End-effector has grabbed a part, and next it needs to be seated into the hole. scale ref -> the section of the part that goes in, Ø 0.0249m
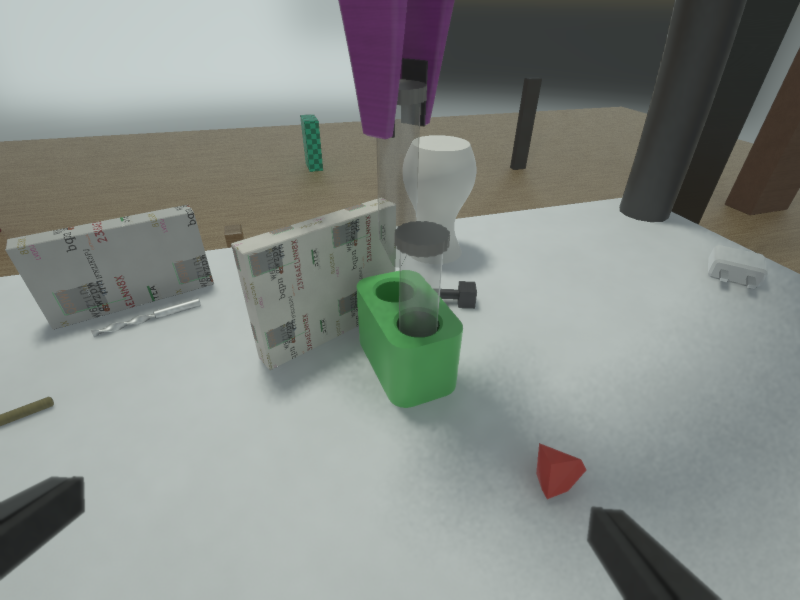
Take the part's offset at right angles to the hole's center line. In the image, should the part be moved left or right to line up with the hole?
Left
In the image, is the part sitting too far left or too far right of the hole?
Right
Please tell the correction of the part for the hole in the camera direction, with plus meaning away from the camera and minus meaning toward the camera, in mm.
-3.1 mm
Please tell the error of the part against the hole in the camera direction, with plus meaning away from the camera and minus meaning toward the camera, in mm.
+3.1 mm
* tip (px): [397, 265]
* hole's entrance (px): [394, 289]
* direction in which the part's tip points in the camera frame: [-0.01, 0.80, 0.60]
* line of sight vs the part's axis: 58°
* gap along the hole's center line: 18.2 mm
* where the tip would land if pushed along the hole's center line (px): [397, 287]
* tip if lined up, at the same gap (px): [394, 267]
